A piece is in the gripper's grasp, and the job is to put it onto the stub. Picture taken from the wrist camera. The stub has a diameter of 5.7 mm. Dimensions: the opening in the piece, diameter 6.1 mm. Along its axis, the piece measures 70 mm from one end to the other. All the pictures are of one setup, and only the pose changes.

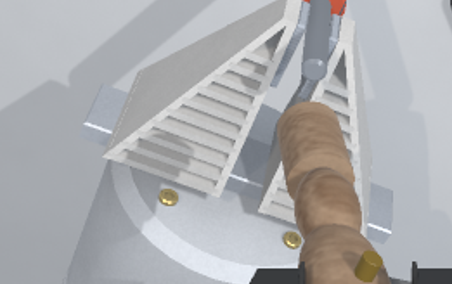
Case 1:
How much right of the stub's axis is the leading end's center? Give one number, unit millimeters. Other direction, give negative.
-0.2
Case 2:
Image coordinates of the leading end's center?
(307, 127)
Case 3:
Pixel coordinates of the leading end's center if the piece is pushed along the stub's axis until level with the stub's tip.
(313, 66)

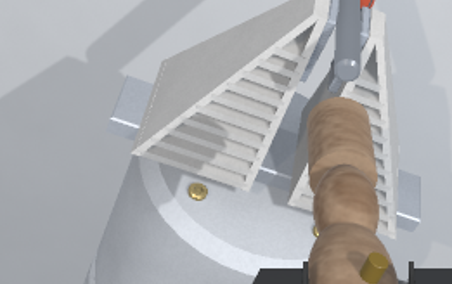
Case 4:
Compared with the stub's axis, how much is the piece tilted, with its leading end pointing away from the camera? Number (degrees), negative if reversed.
3
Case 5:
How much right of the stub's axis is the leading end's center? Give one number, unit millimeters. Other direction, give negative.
-1.6
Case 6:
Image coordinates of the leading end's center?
(338, 122)
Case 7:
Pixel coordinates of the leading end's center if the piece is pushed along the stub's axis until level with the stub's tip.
(340, 66)
